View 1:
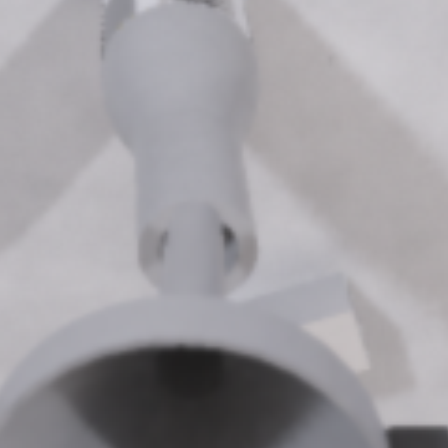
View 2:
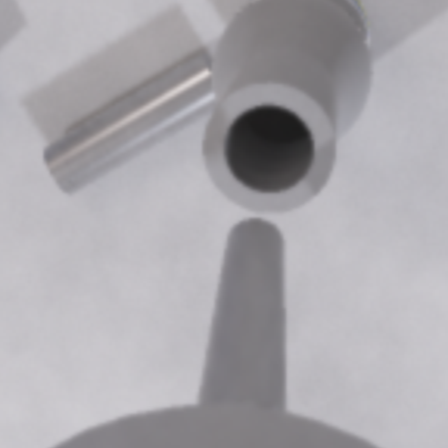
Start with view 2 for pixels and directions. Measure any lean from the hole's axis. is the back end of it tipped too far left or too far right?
right
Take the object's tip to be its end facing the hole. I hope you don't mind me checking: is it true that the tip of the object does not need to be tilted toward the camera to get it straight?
Yes
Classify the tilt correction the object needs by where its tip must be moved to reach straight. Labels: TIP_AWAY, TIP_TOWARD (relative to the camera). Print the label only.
TIP_AWAY
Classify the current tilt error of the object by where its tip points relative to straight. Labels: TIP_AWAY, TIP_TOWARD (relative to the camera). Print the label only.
TIP_TOWARD
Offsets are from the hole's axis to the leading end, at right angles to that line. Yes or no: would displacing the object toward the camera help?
Yes
